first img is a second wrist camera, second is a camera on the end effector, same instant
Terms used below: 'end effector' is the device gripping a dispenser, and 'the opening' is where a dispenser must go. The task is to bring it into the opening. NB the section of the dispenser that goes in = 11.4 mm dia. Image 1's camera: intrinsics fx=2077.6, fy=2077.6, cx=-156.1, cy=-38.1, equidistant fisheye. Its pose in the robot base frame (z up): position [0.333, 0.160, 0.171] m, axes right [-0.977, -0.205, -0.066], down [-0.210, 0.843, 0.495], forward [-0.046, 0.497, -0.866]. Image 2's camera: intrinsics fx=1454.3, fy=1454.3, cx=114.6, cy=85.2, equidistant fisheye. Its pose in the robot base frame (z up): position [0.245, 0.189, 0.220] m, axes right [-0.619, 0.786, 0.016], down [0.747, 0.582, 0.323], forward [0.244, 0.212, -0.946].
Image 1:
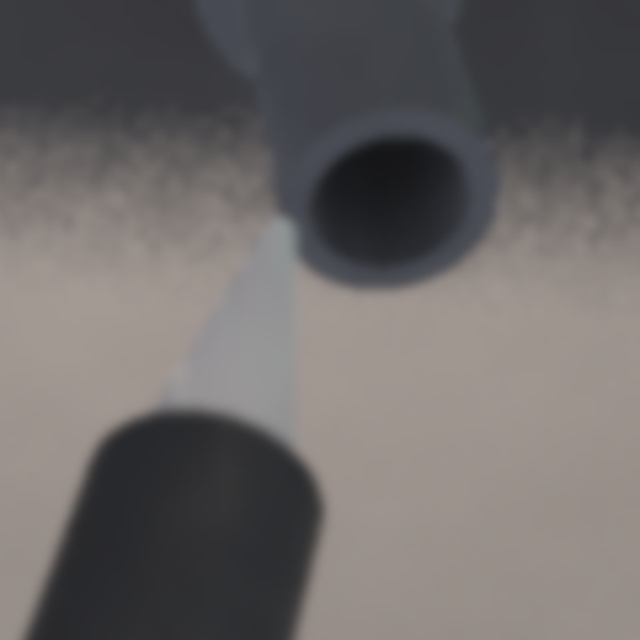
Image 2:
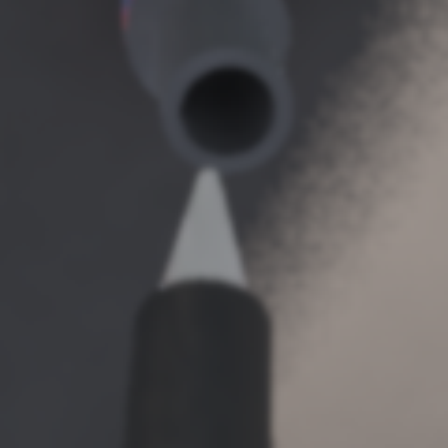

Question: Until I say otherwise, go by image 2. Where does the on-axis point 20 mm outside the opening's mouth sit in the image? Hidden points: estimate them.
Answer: (243, 172)

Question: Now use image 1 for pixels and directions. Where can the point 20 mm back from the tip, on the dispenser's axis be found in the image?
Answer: (229, 413)

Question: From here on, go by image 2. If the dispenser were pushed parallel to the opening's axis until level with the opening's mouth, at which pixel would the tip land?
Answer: (207, 171)

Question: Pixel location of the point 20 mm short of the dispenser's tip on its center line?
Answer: (204, 280)

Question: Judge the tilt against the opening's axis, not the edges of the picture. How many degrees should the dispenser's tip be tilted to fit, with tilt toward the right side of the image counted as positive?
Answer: -8°

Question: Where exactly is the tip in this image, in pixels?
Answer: (208, 176)

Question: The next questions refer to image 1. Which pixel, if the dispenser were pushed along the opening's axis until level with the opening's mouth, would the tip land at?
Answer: (278, 216)

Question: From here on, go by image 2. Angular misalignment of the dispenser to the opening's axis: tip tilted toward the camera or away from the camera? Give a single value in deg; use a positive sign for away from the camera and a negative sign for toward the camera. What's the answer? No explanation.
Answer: -13

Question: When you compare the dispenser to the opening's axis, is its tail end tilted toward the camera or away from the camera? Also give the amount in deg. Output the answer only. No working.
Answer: 13 degrees away

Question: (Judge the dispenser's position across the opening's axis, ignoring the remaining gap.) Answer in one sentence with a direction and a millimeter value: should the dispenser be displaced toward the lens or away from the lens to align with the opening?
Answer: It should be displaced 7.3 mm toward the lens.

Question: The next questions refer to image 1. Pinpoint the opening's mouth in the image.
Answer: (391, 203)

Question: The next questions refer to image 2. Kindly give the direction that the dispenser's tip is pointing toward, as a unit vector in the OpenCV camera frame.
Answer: [0.07, -0.55, 0.83]

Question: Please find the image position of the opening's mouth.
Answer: (228, 111)

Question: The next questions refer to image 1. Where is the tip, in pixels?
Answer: (280, 230)

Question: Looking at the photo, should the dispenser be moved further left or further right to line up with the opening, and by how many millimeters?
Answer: Further right, 8.4 mm

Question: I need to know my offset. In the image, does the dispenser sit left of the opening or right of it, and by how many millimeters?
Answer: Left of it, 8.4 mm

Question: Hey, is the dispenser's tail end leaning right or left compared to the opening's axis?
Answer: Left

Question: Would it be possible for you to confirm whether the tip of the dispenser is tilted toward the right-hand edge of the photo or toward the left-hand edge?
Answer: It is tilted toward the right-hand edge.
